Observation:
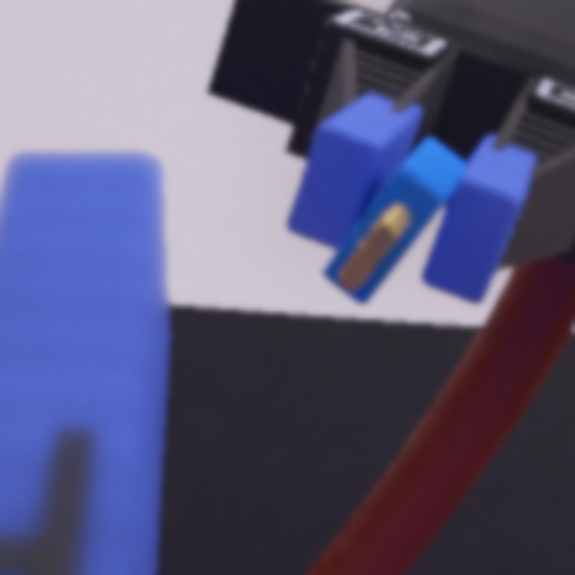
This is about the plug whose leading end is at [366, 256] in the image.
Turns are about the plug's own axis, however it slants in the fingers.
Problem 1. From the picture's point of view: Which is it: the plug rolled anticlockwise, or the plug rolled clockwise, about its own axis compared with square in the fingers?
Clockwise

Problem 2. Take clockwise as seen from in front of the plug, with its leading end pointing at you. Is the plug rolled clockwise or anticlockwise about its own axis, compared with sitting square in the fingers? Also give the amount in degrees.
17° clockwise

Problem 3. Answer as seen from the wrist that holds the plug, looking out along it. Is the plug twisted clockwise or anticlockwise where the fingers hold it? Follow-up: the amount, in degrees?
17° anticlockwise

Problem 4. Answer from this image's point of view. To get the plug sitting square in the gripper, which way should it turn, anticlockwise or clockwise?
Anticlockwise
